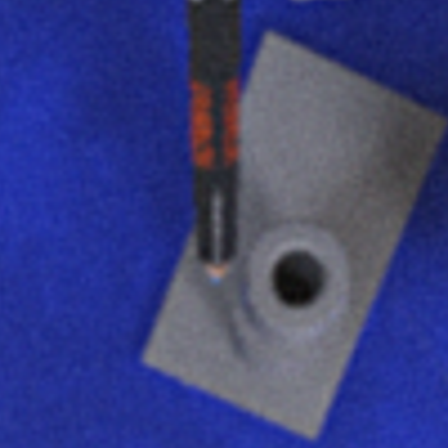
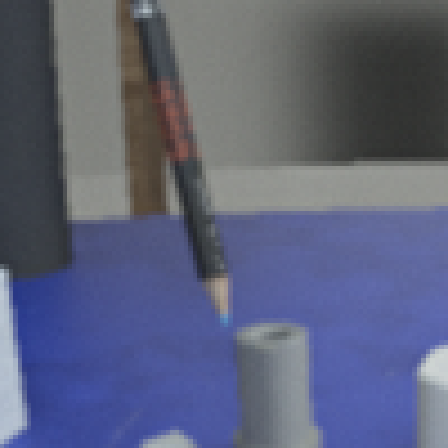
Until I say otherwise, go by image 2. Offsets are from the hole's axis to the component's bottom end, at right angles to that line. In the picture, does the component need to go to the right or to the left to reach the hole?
It needs to go to the right.
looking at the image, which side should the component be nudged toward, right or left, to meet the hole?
right
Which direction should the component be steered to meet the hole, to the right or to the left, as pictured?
It should be steered to the right.
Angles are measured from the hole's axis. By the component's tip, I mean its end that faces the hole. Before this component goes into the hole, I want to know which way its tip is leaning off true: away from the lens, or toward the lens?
Toward the lens
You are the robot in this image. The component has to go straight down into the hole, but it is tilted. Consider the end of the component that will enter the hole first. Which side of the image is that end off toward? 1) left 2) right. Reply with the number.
2
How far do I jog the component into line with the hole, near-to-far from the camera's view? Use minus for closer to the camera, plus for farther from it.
+9.2 mm
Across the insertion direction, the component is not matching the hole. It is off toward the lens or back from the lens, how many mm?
Toward the lens, 9.2 mm.
